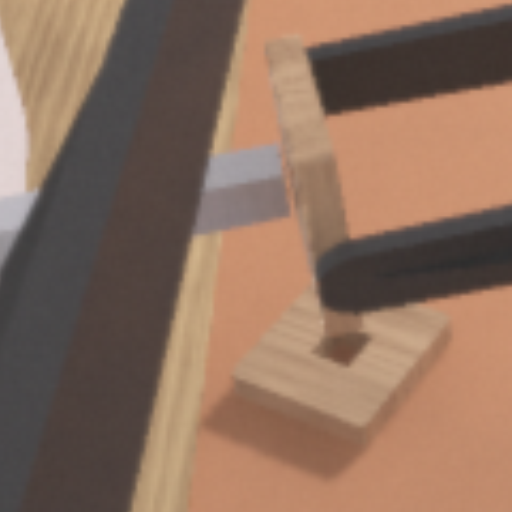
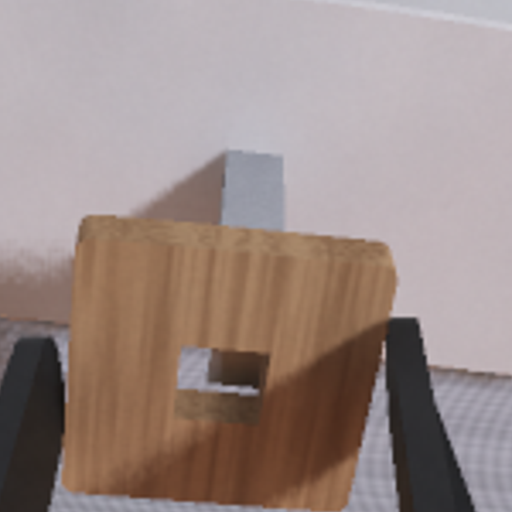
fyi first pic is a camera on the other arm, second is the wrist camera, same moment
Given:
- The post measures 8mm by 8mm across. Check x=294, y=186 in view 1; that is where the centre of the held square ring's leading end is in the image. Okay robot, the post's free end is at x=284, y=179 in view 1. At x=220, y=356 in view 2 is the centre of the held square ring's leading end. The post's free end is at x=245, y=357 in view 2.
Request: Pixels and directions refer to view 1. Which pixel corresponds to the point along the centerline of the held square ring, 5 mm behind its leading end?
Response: x=326, y=179
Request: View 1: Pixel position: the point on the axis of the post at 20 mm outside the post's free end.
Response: x=414, y=153
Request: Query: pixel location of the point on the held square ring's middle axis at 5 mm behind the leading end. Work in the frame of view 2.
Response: x=220, y=382
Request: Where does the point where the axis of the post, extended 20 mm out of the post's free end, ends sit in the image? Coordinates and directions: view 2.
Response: x=241, y=468
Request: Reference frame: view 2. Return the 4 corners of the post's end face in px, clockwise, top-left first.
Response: x=213, y=323, x=286, y=331, x=276, y=390, x=206, y=383
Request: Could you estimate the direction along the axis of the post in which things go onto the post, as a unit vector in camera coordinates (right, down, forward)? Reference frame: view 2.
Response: [0.02, -0.58, 0.81]
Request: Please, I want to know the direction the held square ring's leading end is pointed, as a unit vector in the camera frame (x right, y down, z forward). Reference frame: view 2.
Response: [-0.04, -0.59, 0.81]
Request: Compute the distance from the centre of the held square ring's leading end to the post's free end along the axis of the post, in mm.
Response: 1.2 mm
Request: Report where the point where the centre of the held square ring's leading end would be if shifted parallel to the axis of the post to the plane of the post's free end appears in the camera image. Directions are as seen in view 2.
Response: x=220, y=350
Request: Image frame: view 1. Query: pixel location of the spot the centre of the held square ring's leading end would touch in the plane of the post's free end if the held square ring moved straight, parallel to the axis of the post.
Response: x=285, y=188
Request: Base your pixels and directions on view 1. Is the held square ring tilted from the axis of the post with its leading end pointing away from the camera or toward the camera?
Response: toward
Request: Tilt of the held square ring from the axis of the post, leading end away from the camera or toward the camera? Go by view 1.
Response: toward
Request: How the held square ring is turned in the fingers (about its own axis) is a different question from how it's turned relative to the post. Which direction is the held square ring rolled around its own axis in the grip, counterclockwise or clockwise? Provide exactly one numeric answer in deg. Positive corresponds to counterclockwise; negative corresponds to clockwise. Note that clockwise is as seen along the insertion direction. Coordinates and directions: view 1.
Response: -11
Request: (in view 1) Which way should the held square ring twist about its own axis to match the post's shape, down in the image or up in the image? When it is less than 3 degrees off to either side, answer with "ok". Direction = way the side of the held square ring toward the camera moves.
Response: ok
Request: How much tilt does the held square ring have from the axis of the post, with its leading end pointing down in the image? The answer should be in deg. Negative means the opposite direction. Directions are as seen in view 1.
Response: +2
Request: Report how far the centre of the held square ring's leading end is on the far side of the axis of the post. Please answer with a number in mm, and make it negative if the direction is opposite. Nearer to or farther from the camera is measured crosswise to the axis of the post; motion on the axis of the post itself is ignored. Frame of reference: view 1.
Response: -2.6
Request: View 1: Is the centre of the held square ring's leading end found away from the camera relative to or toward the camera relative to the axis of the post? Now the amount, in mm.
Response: toward, 2.6 mm
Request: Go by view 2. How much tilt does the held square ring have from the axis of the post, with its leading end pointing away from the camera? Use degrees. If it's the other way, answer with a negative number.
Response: 0
